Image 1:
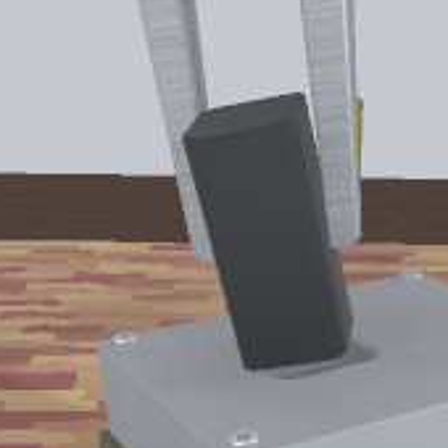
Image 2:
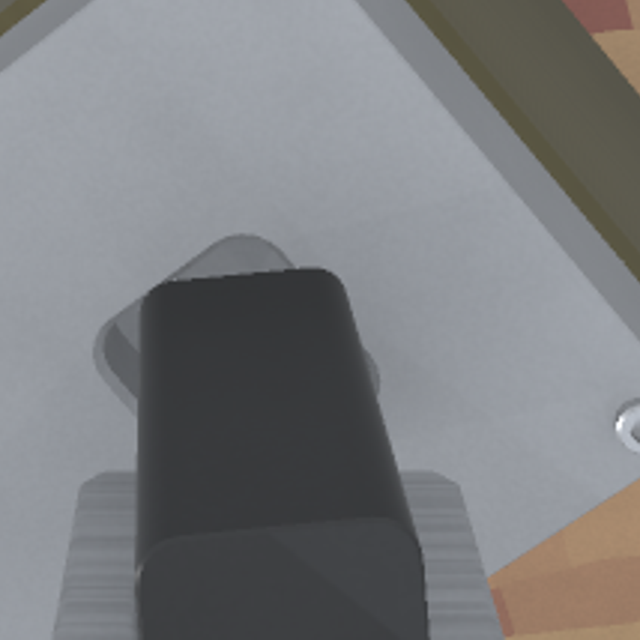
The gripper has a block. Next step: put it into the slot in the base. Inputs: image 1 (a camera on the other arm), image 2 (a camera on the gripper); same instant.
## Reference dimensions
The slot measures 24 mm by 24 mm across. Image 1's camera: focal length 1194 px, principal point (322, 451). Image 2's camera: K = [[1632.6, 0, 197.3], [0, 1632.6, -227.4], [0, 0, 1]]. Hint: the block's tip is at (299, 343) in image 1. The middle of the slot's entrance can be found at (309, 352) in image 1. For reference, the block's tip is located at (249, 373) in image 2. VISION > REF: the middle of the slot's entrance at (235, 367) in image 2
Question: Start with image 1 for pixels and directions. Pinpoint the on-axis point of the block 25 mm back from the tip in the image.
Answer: (274, 236)
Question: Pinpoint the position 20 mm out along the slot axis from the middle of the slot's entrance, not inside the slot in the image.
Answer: (301, 264)
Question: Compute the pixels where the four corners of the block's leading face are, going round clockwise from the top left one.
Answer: (258, 329), (355, 314), (345, 358), (240, 374)
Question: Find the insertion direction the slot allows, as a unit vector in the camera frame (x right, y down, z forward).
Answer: [0.07, 0.90, 0.42]
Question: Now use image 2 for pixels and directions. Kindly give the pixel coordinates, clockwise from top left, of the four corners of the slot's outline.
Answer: (86, 347), (250, 227), (387, 388), (221, 503)
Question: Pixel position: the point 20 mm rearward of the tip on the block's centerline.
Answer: (261, 466)
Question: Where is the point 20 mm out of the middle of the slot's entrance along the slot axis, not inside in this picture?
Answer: (221, 475)
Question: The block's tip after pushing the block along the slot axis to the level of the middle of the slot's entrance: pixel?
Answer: (250, 362)
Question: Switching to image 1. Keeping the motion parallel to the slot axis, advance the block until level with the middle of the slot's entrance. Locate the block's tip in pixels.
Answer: (300, 353)
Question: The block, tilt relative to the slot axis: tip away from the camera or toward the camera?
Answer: away
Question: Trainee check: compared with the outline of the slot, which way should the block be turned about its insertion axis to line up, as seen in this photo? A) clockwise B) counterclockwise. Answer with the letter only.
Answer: B
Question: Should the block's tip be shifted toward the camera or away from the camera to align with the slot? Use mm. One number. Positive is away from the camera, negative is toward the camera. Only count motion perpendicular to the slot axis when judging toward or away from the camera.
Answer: 0.3
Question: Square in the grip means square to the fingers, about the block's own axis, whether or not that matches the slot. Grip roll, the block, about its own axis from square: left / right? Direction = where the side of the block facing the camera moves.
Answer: right
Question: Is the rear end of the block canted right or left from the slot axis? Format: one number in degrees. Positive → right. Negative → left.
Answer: -8
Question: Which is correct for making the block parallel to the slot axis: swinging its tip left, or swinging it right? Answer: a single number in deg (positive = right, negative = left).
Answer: -8
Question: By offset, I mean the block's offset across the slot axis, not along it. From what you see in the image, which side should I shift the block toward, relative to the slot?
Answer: The right
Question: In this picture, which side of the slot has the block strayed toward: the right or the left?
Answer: It has strayed toward the left.
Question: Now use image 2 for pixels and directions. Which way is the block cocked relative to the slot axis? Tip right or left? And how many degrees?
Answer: left, 6°
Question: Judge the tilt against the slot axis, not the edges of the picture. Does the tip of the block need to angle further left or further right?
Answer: Further right
